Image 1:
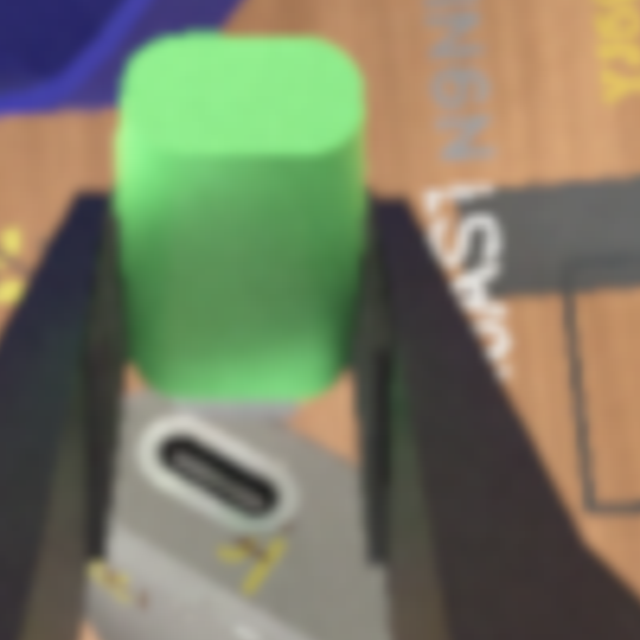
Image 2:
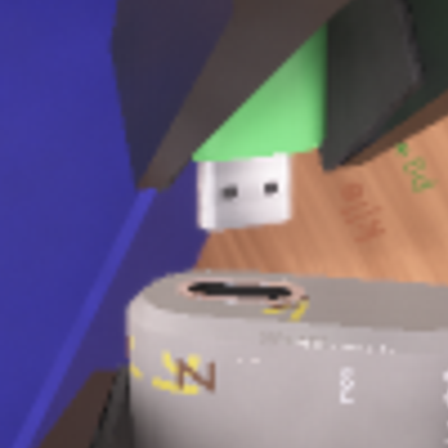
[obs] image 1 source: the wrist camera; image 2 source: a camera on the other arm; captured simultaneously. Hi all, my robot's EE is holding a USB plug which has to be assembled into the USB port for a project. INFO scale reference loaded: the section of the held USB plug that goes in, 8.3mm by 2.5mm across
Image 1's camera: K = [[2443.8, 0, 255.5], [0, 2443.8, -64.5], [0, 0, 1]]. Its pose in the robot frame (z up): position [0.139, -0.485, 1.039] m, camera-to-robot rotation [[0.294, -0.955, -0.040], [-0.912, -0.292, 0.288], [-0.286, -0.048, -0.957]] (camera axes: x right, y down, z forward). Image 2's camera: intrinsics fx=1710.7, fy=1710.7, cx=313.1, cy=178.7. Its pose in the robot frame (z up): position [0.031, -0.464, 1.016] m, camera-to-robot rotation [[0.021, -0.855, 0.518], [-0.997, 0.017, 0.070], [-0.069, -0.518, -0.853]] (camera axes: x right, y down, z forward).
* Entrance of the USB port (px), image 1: (217, 474)
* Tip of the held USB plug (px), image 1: (238, 402)
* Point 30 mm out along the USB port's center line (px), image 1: (221, 198)
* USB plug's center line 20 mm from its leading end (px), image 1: (241, 224)
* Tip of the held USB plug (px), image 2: (246, 223)
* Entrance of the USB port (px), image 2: (240, 290)
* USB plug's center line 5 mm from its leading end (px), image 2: (245, 167)
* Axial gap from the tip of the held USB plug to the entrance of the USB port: 5.3 mm
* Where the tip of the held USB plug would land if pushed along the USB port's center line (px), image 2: (247, 281)
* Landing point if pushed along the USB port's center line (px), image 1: (237, 445)

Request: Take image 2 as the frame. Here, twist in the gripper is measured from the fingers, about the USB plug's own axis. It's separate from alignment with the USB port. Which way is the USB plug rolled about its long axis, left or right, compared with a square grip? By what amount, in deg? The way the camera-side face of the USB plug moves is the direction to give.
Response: 0°

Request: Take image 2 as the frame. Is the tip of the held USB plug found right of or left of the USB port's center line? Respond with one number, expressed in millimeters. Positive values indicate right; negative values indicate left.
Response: 0.6

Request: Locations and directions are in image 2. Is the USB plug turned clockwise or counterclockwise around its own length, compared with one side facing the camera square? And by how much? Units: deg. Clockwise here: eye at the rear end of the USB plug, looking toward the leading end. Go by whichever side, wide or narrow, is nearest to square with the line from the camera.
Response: 18° counterclockwise

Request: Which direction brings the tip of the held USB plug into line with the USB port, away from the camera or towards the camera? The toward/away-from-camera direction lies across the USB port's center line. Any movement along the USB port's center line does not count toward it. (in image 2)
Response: Towards

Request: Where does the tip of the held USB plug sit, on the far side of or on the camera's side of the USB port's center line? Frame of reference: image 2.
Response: Far side

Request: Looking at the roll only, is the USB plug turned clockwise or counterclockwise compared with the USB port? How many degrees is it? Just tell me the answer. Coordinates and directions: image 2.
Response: 32° counterclockwise

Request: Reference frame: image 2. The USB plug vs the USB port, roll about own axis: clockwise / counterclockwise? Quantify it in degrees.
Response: 32° counterclockwise

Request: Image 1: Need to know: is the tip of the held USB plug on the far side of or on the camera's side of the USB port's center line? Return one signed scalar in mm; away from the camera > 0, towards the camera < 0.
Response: 2.1

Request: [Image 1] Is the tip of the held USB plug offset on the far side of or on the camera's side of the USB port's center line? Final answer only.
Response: Far side
